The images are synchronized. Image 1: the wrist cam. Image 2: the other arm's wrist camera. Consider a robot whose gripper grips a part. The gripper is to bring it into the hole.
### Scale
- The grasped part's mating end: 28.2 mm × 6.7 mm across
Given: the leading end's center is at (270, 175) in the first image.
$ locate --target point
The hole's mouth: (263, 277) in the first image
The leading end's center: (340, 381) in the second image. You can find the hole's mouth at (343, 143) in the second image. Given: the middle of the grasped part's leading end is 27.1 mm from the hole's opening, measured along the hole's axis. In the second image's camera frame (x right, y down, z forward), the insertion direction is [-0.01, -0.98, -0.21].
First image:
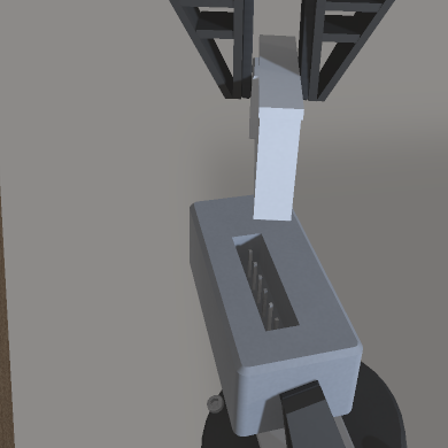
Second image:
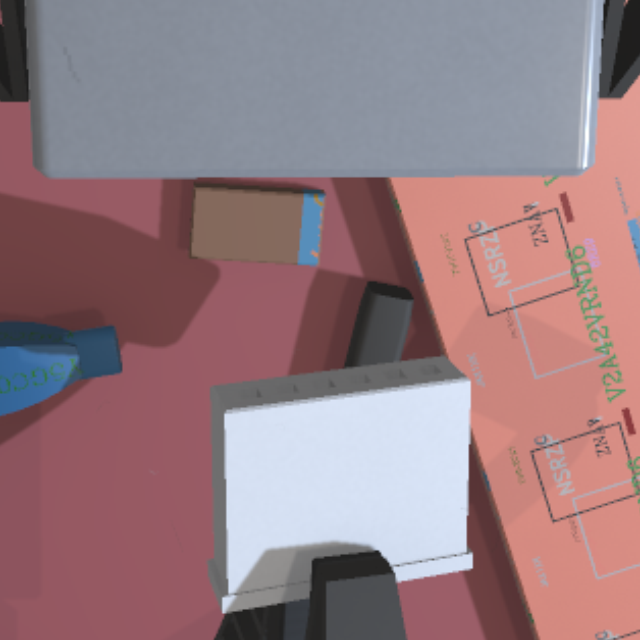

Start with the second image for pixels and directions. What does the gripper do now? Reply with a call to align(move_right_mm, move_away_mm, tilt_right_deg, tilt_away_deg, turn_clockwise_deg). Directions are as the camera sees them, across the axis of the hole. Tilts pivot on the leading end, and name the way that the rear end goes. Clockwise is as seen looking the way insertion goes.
align(0.0, 0.0, 0, 0, -16)
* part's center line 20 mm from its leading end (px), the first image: (277, 85)
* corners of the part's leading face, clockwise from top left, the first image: (254, 136), (285, 138), (290, 222), (253, 220)
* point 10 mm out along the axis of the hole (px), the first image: (265, 242)
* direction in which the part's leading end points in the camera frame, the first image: [-0.05, 0.87, 0.48]
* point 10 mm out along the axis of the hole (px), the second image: (342, 234)
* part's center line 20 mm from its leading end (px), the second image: (340, 543)
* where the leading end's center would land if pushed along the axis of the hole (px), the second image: (343, 143)
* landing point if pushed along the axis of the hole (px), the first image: (263, 277)
